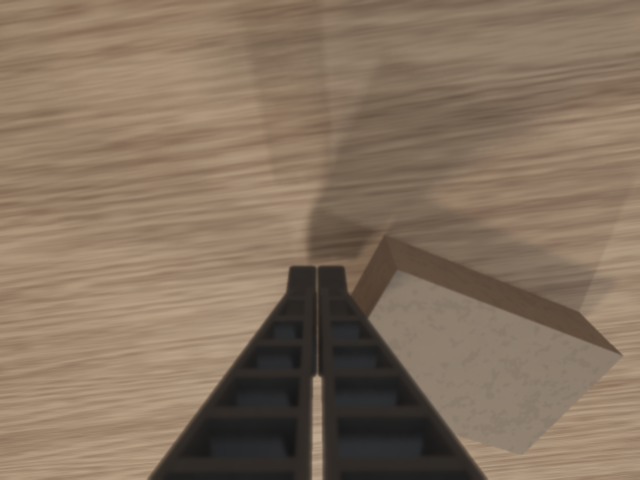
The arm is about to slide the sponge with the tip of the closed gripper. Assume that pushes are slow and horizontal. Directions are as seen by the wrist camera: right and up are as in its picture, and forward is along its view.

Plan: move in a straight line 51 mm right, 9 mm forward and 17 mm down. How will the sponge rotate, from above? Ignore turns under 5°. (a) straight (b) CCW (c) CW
c
